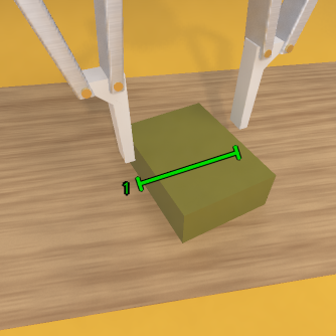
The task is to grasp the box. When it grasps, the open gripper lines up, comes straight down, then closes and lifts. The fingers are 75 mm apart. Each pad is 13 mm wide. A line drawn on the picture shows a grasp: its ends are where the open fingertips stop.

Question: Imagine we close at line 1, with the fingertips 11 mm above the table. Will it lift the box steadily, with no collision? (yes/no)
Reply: yes
